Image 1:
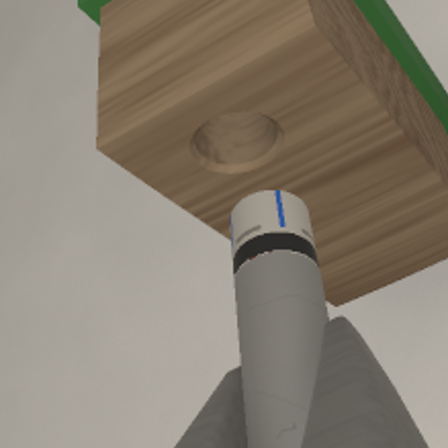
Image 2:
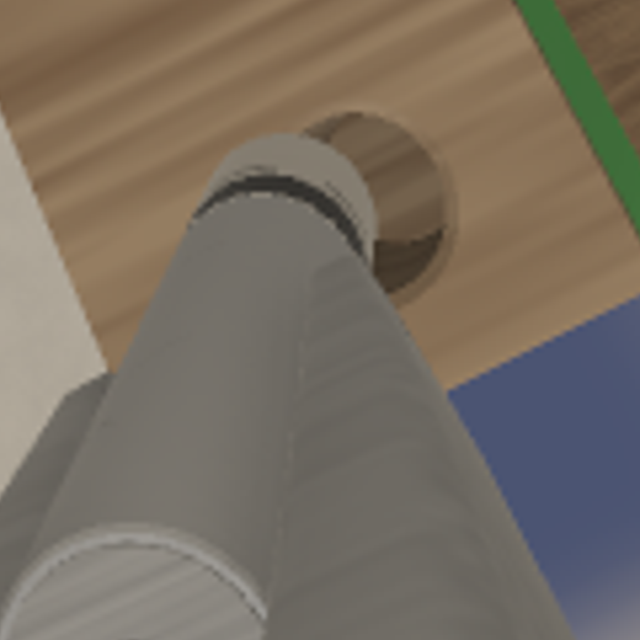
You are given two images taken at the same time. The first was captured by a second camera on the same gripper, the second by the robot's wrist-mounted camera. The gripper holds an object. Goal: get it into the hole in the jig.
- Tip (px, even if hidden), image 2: (288, 219)
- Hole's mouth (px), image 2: (355, 206)
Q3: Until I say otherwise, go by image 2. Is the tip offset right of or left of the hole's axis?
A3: Left
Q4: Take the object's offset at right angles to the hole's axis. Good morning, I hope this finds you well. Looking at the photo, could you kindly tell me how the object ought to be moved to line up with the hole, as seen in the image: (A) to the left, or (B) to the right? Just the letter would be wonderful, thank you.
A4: B
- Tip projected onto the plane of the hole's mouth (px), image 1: (255, 143)
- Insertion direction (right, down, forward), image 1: [-0.17, -0.68, 0.71]
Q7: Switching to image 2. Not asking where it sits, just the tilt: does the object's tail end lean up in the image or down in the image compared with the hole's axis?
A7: Down
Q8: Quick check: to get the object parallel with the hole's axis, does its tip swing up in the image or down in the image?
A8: Down
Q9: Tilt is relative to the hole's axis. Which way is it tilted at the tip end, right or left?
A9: left
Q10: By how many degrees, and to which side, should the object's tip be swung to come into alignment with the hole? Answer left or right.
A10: 2 degrees, right
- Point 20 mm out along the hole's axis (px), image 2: (315, 245)
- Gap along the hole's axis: 12.9 mm
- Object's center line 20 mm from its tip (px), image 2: (242, 366)
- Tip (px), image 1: (269, 217)
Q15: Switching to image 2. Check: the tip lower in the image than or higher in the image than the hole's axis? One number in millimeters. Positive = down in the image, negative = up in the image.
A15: -0.5
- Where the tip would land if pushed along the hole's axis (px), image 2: (317, 197)
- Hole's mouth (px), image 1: (237, 144)
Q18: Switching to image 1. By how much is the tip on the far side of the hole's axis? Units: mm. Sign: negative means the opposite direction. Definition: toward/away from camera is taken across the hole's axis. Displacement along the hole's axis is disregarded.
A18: 0.5
